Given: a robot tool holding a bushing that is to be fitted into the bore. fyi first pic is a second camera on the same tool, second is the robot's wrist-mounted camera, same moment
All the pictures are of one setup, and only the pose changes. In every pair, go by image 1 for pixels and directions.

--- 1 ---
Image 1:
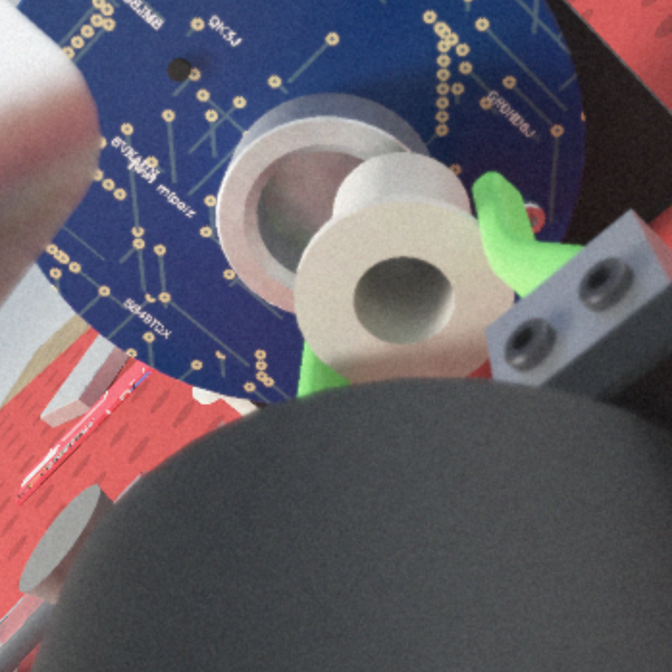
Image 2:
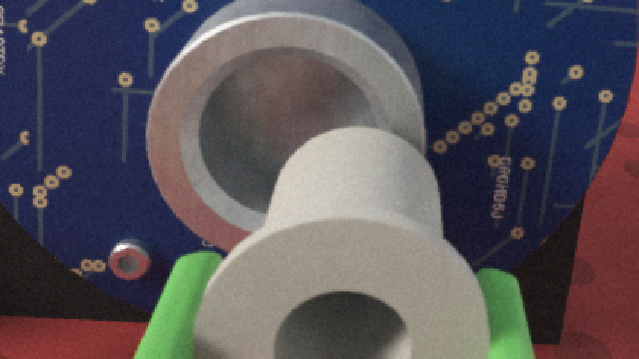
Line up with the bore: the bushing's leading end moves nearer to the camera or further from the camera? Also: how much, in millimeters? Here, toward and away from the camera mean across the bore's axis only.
Further, 2.6 mm
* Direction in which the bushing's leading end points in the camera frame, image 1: [0.02, -0.38, 0.93]

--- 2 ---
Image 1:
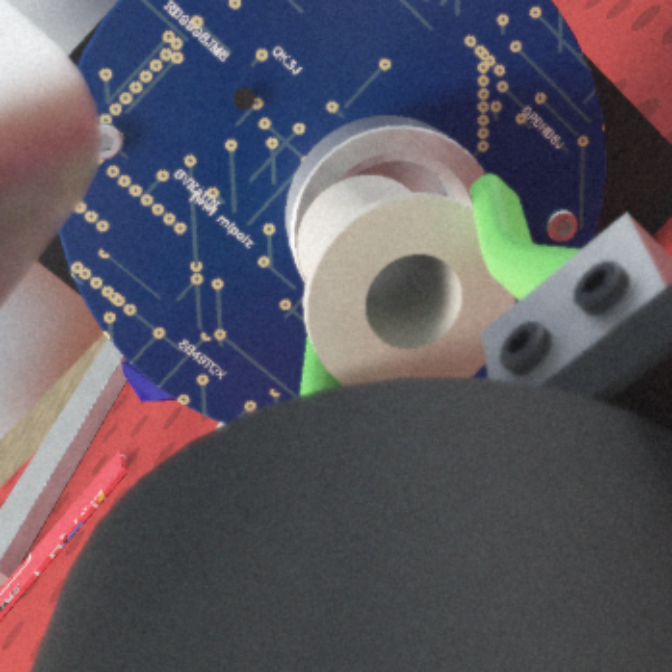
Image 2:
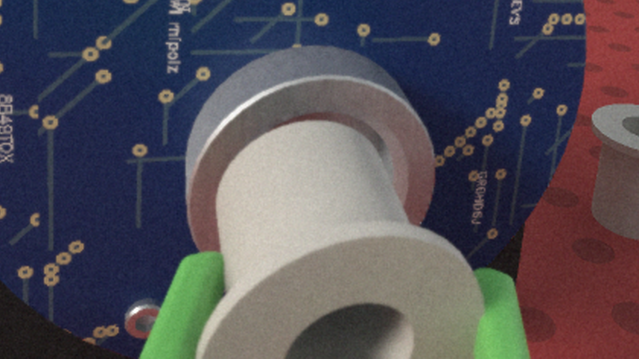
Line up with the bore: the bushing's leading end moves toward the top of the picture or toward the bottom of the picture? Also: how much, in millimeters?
Down, 1.2 mm
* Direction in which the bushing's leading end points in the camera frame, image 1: [-0.26, -0.23, 0.94]

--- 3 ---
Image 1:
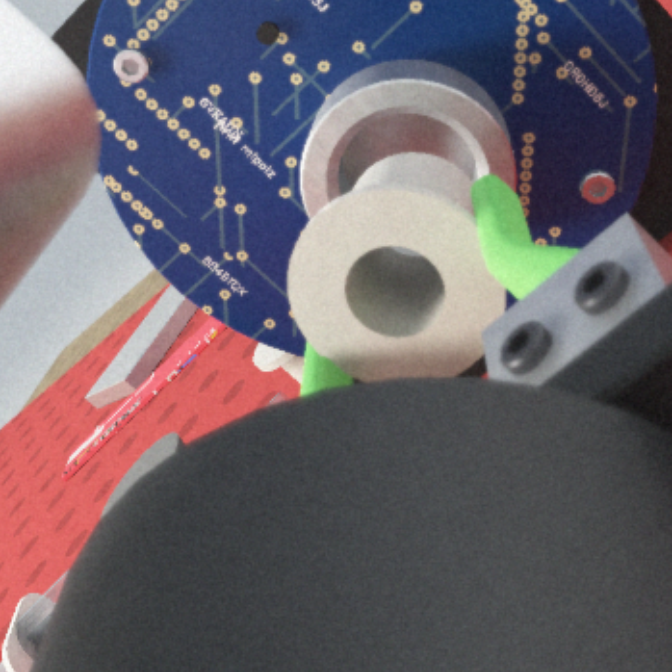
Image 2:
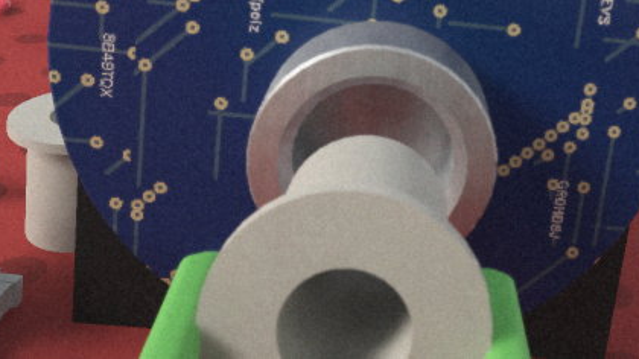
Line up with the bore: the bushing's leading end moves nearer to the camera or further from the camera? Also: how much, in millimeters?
Nearer, 1.6 mm
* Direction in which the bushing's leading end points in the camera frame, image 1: [0.15, -0.32, 0.93]

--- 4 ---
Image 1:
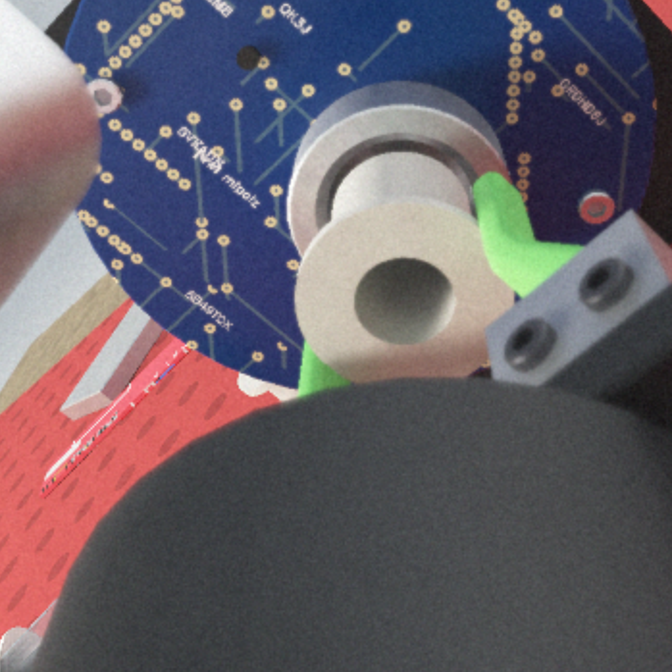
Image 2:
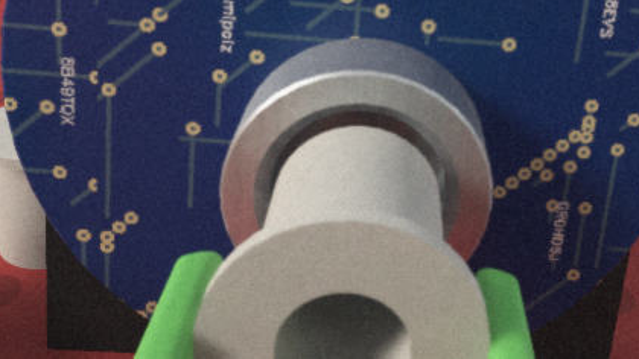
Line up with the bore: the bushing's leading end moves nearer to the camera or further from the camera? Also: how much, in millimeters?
0.0 mm
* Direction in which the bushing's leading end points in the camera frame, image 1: [0.01, -0.39, 0.92]

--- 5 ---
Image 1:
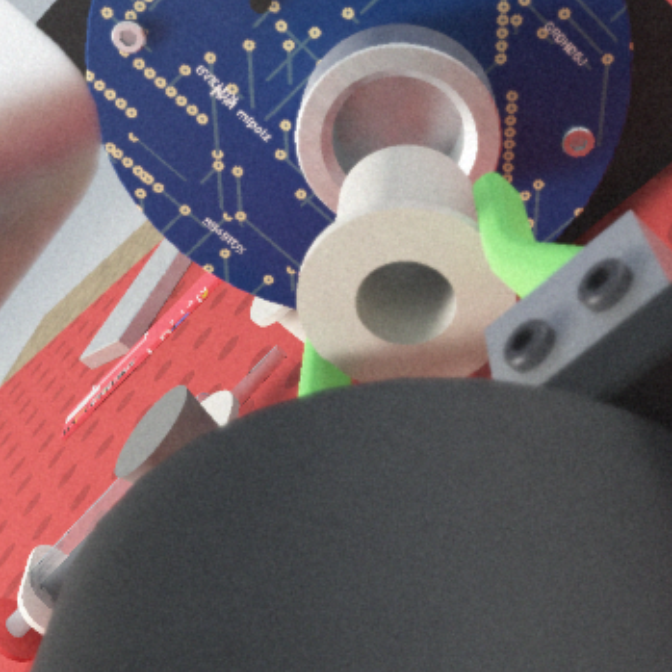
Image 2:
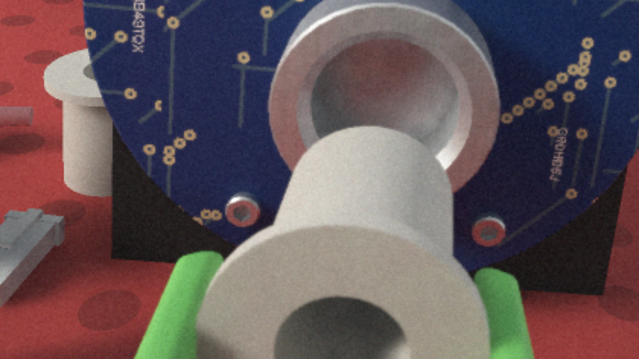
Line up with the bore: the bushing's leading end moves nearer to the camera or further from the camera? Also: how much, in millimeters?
Nearer, 2.2 mm
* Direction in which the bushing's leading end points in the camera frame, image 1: [0.04, -0.45, 0.89]
